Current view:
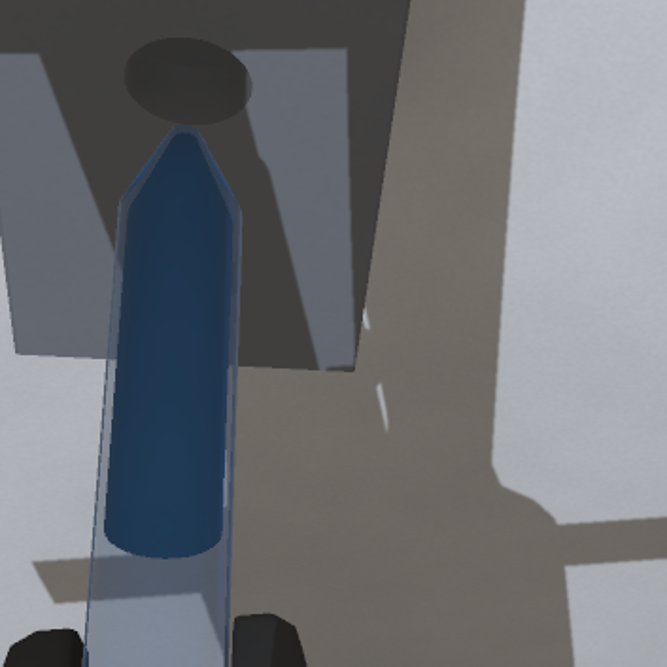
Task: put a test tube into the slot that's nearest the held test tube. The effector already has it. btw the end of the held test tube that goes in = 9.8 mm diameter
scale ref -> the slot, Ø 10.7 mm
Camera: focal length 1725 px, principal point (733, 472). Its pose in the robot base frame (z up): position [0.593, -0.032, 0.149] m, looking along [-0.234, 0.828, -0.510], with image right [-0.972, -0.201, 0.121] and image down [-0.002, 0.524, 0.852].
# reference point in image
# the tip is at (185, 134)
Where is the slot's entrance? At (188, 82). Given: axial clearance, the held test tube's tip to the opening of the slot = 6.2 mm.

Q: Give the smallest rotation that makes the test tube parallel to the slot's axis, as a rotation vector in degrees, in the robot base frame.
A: [0, 0, 0]
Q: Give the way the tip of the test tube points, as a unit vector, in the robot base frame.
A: [0.00, 0.00, -1.00]
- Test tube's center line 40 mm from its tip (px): (162, 544)
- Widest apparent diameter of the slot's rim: 129 px
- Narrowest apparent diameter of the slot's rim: 86 px
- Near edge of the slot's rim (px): (191, 38)
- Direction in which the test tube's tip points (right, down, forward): [-0.12, -0.85, 0.51]
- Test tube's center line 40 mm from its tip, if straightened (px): (162, 545)
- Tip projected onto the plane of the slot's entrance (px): (188, 80)
